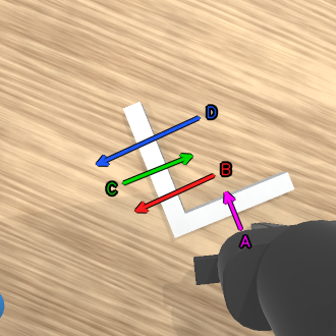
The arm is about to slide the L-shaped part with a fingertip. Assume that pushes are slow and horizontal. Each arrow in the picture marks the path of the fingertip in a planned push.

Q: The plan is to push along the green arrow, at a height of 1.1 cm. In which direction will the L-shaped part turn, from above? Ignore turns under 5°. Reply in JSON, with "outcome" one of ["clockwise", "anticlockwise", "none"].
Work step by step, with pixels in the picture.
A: The push goes from (124, 183) to (190, 156).
In the picture, it goes mostly right.
The center of mass is at (193, 183).
The push's line passes above the center of mass.
Pushing right, above the center of mass, turns it clockwise.
Answer: {"outcome": "clockwise"}
